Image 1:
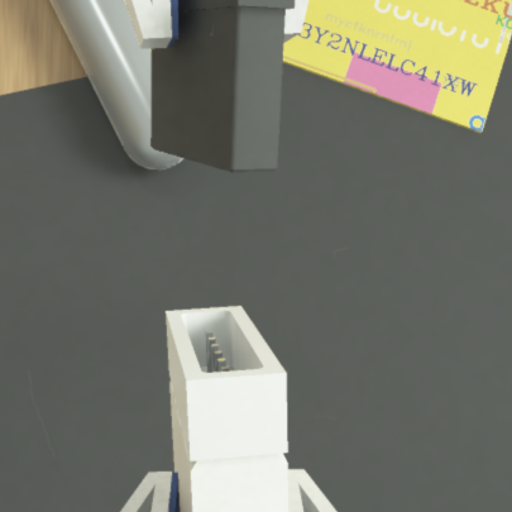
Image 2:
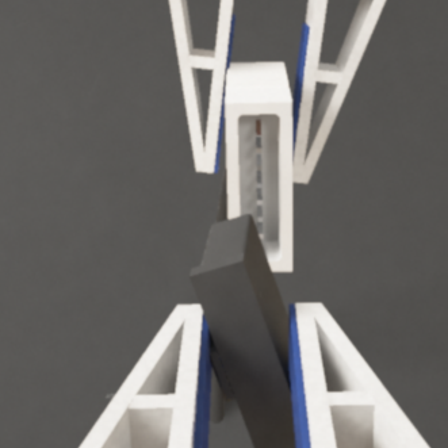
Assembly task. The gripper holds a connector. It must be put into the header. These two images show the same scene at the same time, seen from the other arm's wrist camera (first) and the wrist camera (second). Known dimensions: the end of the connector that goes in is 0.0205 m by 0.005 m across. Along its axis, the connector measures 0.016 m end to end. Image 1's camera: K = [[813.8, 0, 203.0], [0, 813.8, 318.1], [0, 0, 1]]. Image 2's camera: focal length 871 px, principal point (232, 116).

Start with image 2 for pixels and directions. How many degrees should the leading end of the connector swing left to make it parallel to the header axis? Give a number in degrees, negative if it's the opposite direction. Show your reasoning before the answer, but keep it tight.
Leading end at (259, 296)
10 mm back along its center line: (255, 337)
If it were straight, that would be at (261, 342)
The difference has a component of 5.7 px left
At about 9.43 px/mm, that's 5.7 / 9.43 = 0.6 mm
Its back end leans asin(0.6 / 10) = 3° that way, so its leading end points right
Answer: 3
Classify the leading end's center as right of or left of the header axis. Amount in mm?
Left, 0.8 mm
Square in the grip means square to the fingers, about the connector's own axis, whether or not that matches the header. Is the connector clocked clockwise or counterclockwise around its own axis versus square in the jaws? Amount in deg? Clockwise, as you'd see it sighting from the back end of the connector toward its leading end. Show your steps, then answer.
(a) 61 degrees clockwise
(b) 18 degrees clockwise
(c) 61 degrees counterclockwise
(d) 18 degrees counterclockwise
Across its leading end, its midline runs from (239, 302) to (279, 290)
Square in the fingers, that would run from (237, 296) to (280, 296)
So it's rolled about 18° counterclockwise
Answer: d
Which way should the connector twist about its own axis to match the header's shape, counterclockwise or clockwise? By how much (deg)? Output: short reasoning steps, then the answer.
Across its leading end, its midline runs from (239, 302) to (279, 290)
Matched to the header, that would run from (237, 296) to (280, 297)
So it's rolled about 18° counterclockwise
Answer: Clockwise, 18 degrees
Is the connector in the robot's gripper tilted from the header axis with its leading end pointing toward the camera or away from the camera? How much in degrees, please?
Away, 3 degrees
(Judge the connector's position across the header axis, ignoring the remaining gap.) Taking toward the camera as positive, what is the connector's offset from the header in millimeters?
-6.7 mm
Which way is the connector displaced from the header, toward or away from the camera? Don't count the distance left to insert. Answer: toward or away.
away
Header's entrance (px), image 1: (217, 337)
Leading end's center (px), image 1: (208, 159)
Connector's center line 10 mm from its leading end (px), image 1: (210, 56)
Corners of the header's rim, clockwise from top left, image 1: (180, 313), (229, 310), (265, 368), (202, 373)
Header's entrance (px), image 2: (259, 189)
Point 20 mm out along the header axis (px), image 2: (263, 255)
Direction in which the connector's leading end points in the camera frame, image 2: [0.07, -0.23, 0.97]
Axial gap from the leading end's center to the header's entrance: 17.1 mm
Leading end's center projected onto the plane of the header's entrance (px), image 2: (256, 235)
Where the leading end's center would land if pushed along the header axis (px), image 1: (214, 320)
